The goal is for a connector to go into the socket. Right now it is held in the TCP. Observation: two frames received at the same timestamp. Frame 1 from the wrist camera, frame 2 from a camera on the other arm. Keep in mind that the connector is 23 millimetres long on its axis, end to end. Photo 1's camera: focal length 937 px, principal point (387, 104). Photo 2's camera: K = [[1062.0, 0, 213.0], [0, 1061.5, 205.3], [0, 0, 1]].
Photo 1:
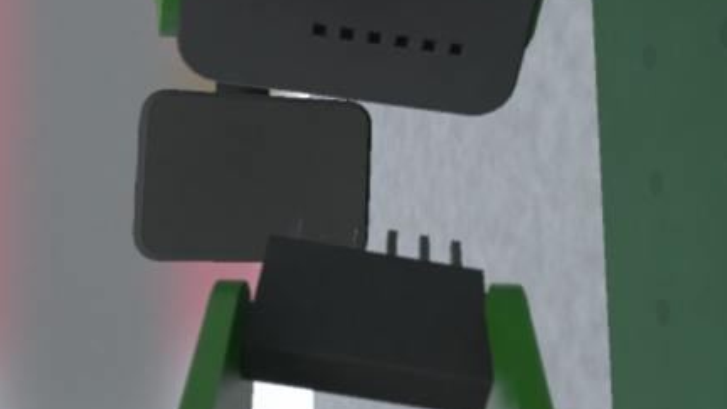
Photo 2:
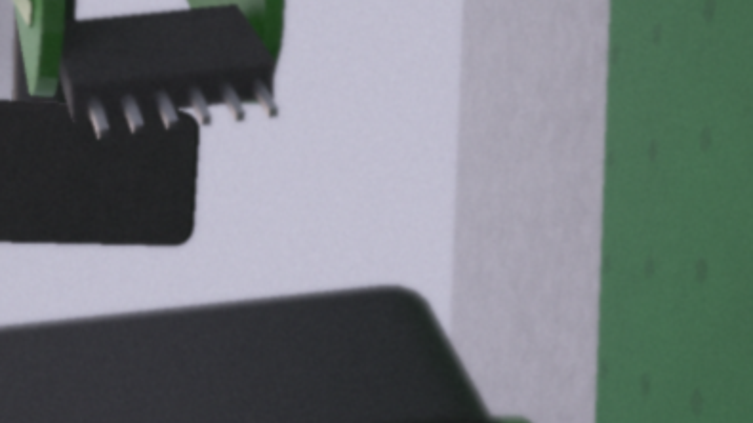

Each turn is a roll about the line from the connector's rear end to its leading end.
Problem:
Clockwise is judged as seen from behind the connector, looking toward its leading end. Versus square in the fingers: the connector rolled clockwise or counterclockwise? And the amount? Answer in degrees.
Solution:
9 deg clockwise
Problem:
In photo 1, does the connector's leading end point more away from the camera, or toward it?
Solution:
Away
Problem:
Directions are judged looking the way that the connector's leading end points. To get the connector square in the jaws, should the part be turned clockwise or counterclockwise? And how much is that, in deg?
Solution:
9 deg counterclockwise
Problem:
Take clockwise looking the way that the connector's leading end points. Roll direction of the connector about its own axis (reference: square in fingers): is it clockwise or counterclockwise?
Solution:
Clockwise
